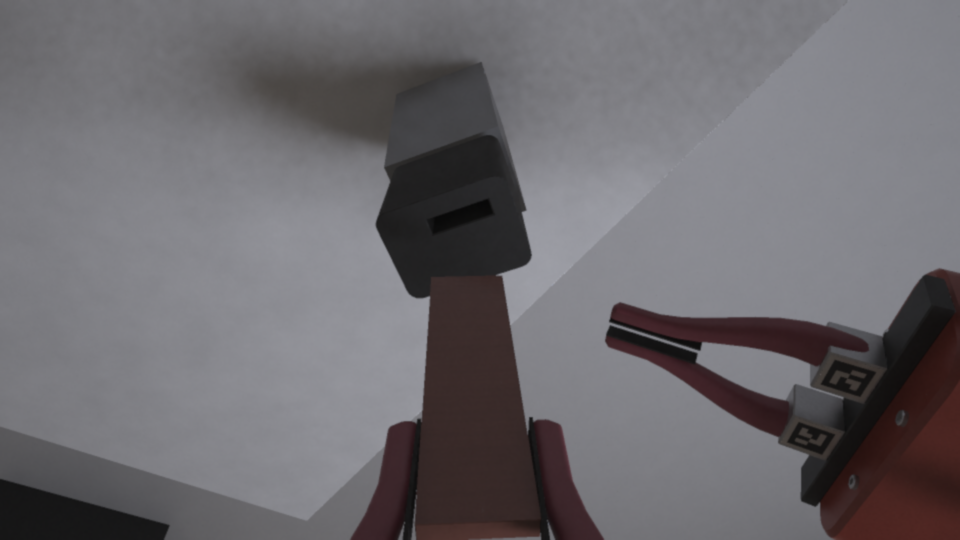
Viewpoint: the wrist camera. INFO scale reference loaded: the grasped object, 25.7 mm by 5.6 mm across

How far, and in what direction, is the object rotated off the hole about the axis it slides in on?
19 degrees clockwise
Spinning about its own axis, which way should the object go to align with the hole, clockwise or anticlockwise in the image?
It should go anticlockwise.
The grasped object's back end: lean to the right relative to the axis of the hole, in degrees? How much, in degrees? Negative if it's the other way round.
1
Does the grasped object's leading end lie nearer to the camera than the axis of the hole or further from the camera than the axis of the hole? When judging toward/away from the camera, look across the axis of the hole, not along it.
Further
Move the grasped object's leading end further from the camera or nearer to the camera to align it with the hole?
Nearer
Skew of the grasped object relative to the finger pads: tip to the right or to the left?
Left
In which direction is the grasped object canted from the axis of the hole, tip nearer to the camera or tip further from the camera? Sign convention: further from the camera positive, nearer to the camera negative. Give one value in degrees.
-1
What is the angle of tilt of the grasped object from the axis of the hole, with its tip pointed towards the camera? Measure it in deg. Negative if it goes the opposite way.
1
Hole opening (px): (459, 217)
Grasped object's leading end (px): (466, 282)
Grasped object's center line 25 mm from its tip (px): (468, 322)
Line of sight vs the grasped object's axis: 31°
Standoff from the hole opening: 37.0 mm
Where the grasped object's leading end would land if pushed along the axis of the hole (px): (466, 239)
